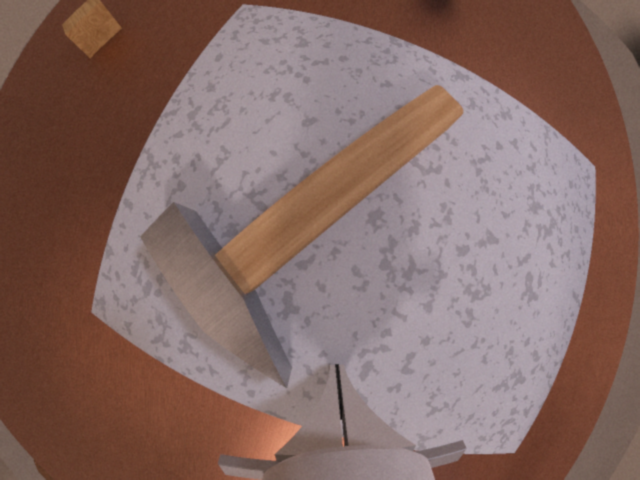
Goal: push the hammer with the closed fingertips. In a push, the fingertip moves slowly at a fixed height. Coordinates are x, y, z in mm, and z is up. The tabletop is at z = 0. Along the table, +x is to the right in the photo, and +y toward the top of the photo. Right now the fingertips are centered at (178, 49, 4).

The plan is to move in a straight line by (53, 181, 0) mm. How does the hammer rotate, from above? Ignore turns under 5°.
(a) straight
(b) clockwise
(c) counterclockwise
c
